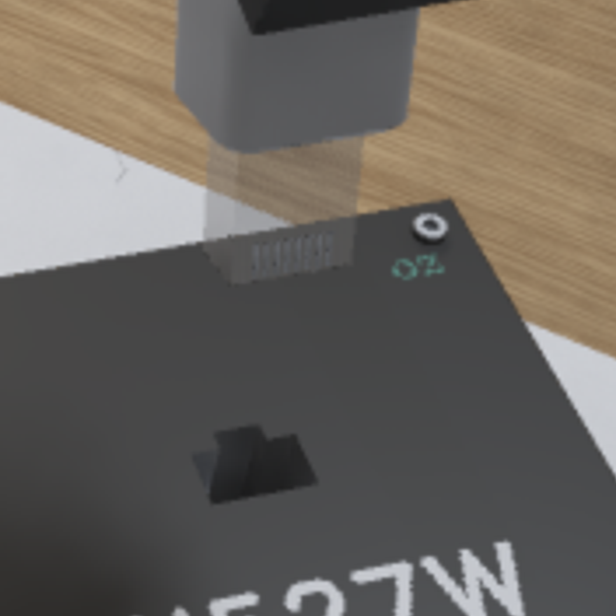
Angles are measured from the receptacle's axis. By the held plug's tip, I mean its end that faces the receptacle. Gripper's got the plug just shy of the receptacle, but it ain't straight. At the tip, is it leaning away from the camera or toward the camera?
Toward
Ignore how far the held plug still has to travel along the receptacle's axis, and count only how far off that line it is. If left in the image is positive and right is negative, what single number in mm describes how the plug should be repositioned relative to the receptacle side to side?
-2.9 mm
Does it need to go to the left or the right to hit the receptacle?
right
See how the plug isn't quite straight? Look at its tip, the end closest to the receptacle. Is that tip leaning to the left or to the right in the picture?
Right
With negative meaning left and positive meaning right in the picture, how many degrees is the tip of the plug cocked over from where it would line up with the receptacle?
8°
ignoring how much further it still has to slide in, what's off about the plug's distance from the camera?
it's too close
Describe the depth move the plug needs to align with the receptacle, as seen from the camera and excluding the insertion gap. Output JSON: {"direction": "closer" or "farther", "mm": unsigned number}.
{"direction": "farther", "mm": 4.1}
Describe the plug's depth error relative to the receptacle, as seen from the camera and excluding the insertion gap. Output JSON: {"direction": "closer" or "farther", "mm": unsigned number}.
{"direction": "closer", "mm": 4.1}
